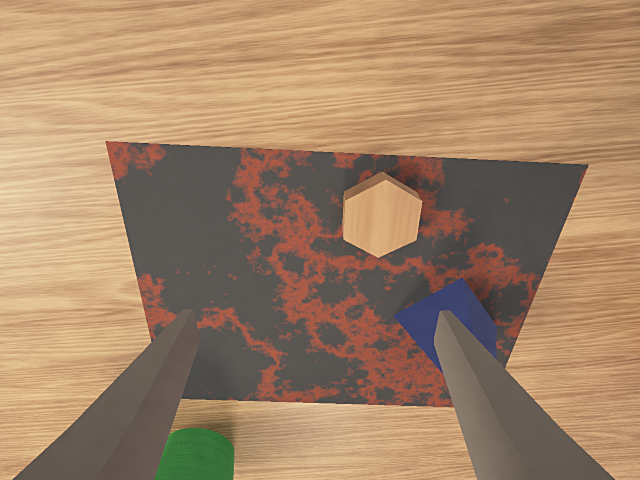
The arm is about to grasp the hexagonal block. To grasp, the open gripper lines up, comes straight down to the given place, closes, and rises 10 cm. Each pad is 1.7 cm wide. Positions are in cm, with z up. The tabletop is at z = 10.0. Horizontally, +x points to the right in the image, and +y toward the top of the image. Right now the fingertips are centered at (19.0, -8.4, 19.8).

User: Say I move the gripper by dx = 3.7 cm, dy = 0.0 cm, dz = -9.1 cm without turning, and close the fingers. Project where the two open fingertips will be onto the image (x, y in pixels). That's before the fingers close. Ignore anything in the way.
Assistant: (305, 217) and (457, 218)

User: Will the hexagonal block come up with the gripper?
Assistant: Yes

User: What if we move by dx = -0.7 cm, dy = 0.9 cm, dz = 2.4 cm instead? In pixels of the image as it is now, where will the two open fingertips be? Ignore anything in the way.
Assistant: (145, 356) and (439, 358)

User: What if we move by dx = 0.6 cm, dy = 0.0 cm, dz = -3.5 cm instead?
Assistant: (233, 270) and (429, 271)
